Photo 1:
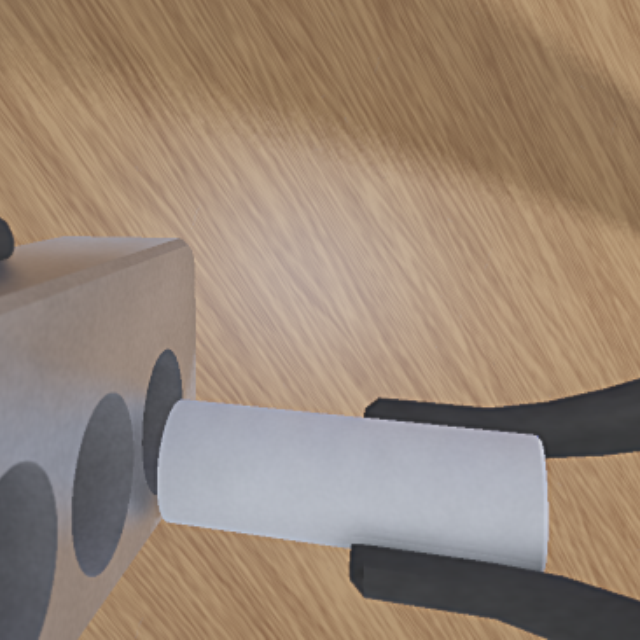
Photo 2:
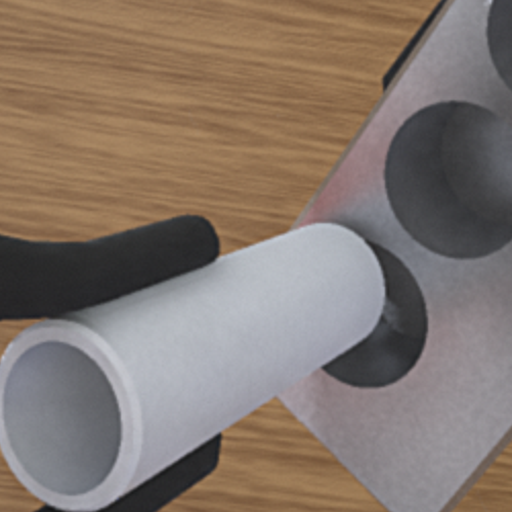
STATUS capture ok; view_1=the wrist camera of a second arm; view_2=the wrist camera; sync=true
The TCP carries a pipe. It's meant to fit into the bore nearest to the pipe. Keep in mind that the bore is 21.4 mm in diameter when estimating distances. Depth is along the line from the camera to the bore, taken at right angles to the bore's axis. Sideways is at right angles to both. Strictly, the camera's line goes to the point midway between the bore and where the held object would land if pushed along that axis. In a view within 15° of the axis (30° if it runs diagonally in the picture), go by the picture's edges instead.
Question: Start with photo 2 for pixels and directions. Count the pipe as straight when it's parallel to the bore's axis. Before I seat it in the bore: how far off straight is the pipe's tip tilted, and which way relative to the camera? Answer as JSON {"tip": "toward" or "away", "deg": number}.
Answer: {"tip": "away", "deg": 2}
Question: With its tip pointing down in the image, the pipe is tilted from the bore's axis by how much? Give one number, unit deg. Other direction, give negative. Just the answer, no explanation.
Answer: +2
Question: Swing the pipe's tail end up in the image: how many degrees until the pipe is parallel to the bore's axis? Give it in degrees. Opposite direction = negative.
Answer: -2
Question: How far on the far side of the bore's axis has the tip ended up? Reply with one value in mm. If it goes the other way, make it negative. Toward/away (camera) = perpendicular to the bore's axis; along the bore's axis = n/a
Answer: 0
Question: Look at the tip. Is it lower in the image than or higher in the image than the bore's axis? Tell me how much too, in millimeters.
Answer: 5 mm higher
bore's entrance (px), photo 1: (163, 420)
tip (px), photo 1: (176, 459)
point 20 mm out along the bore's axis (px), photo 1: (293, 429)
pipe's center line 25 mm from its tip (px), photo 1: (343, 479)
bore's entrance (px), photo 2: (357, 313)
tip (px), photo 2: (327, 285)
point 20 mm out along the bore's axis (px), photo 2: (283, 363)
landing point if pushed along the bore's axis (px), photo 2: (335, 281)
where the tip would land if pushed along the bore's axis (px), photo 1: (161, 458)
